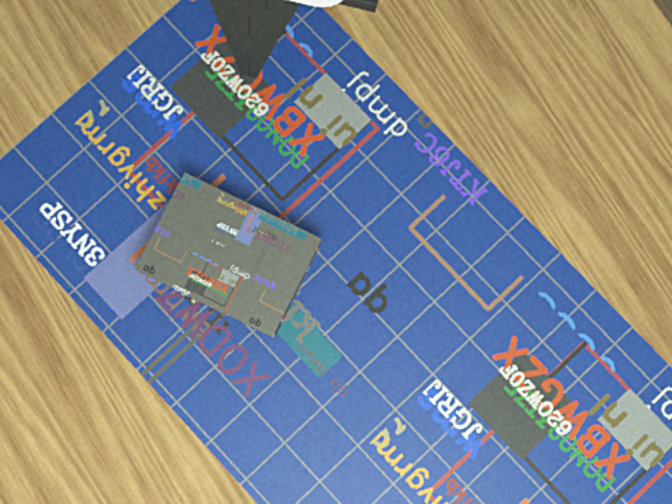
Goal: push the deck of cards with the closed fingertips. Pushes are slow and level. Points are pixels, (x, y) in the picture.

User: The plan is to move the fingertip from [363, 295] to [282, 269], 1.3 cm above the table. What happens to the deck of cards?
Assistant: It slides along with almost no turn.
